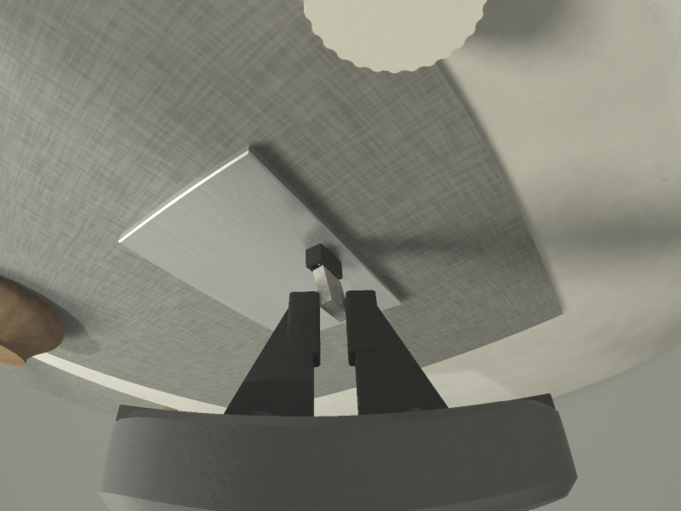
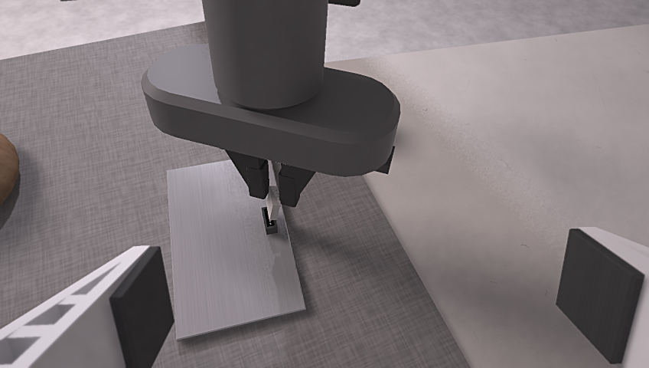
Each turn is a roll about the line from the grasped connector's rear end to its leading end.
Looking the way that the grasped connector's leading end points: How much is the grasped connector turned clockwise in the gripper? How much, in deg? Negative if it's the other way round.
-30.8

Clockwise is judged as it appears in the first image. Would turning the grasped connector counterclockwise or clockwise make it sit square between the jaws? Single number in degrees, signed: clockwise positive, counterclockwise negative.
30.8

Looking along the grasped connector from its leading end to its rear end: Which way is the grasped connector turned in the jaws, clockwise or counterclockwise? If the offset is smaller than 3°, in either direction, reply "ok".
clockwise

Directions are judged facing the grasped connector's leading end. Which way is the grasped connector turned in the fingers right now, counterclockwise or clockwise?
clockwise
